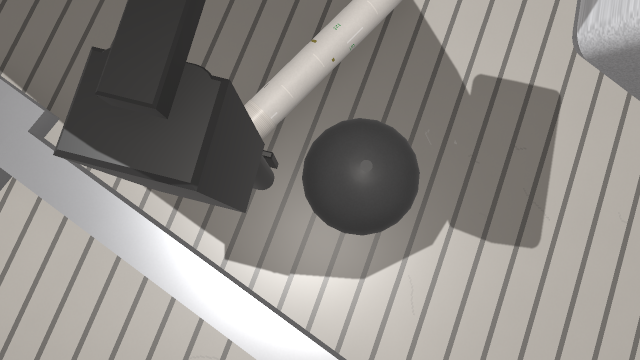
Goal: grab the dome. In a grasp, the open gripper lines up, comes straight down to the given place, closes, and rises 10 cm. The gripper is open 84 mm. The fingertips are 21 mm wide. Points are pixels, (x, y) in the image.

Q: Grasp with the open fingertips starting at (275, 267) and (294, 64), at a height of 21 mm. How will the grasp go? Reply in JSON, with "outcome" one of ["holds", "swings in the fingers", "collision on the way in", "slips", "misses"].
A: {"outcome": "misses"}

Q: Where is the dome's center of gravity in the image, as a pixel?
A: (362, 173)
